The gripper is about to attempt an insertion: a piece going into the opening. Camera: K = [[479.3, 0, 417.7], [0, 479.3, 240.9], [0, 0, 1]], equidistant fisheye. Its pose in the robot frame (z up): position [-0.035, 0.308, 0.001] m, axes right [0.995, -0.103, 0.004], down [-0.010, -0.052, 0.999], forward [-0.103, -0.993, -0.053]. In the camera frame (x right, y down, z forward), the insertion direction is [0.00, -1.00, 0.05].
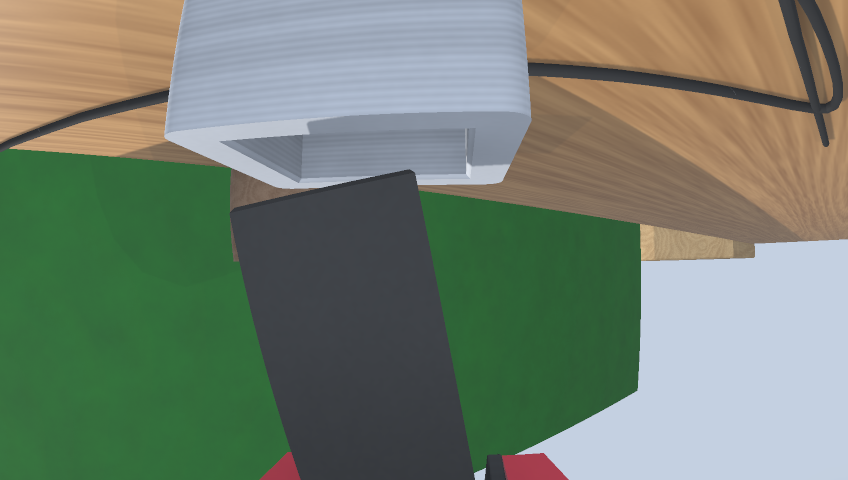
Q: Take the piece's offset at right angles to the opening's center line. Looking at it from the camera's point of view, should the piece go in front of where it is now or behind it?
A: behind

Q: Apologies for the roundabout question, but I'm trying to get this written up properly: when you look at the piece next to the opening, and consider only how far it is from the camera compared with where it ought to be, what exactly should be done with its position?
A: Move it farther from the camera

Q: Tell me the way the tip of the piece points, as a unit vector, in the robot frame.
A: [-0.18, 0.14, -0.97]

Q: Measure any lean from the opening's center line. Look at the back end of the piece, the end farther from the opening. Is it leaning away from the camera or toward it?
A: Away

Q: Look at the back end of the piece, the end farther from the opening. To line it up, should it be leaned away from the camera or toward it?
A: Toward it

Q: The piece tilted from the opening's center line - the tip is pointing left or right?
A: Left

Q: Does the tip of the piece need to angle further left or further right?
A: Further right

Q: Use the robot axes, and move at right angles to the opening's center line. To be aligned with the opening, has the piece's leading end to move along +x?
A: Yes

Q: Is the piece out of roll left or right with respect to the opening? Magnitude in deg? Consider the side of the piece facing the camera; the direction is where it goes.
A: Right, 3.9°

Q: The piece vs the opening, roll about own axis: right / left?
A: Right

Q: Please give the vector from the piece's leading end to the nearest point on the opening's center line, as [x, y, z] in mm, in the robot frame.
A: [2.3, -3.1, 0.0]

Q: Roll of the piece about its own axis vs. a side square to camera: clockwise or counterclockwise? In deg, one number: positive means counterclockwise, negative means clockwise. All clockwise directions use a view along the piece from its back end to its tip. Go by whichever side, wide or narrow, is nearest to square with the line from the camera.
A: 9.7
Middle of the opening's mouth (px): (364, 161)
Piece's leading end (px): (334, 190)
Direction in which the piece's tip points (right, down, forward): [-0.20, -0.98, -0.07]
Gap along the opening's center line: 3.5 mm
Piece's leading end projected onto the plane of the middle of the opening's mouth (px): (335, 155)
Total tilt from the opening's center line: 13.2°
